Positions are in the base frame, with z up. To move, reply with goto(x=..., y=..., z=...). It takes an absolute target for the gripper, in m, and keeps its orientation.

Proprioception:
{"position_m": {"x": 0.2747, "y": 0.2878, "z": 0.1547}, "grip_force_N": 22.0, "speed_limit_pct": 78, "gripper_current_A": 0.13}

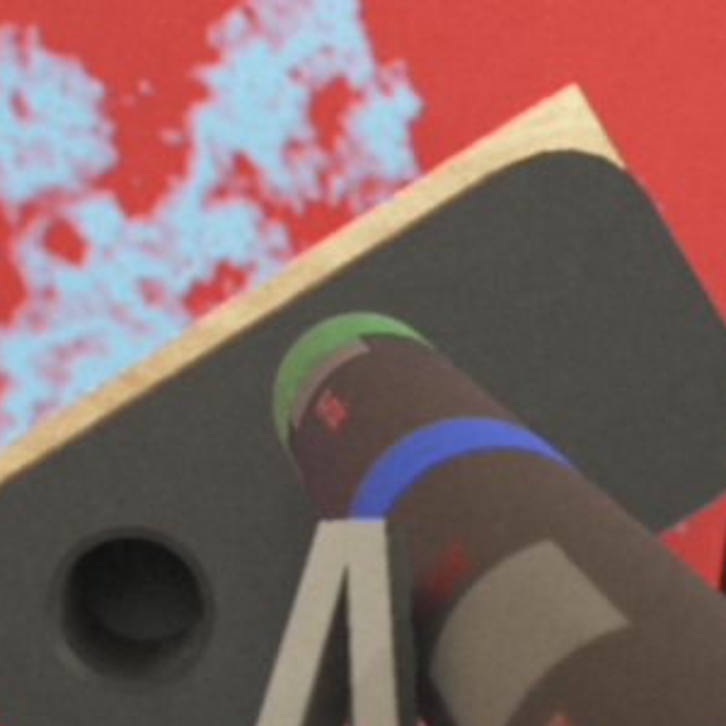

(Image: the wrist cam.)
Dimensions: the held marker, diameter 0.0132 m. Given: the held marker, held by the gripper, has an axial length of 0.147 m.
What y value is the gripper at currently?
0.2878
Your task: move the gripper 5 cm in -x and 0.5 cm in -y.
goto(x=0.2247, y=0.2828, z=0.1547)
